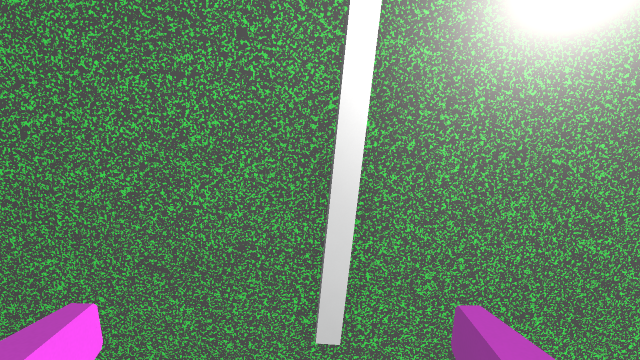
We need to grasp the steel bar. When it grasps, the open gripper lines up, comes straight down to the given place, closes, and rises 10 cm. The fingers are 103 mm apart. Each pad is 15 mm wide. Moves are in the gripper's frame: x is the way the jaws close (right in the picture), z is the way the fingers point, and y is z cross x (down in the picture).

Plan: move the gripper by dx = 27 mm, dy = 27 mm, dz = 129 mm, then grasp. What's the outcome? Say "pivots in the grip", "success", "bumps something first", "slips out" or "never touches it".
success
